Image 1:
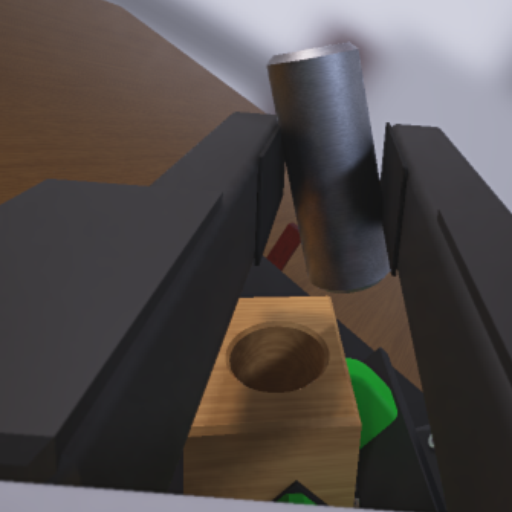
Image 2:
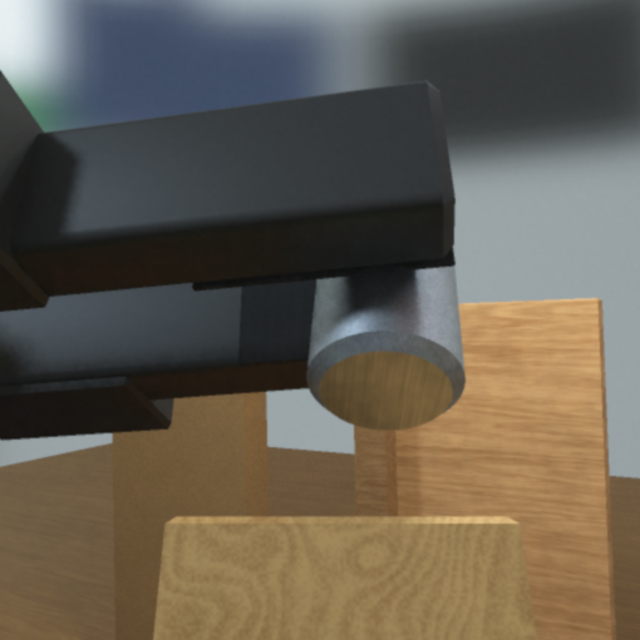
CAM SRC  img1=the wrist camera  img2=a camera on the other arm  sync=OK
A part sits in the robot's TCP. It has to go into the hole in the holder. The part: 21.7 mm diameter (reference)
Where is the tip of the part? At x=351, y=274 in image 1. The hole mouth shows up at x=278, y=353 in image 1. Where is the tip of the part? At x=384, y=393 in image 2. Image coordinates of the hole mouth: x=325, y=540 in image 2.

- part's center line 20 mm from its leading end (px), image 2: x=385, y=289
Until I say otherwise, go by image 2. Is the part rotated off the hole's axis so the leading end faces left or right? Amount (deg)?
left, 4°
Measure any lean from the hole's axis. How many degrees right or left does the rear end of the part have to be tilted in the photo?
4° left.
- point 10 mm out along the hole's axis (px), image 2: x=324, y=473
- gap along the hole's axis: 15.8 mm
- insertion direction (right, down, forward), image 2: [0.00, 0.86, -0.50]
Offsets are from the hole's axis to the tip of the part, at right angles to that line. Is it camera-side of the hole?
Yes.
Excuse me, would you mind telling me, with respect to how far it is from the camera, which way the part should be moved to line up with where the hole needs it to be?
Farther from the camera
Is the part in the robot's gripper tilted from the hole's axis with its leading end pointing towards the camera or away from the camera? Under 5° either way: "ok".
towards
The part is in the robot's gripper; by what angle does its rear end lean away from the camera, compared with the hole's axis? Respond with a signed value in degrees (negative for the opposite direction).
+14
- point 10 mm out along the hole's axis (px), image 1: x=280, y=315
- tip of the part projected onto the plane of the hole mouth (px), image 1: x=346, y=329
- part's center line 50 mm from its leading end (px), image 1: x=316, y=78
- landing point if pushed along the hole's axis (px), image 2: x=392, y=511
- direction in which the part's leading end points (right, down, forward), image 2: [-0.08, 0.72, -0.69]
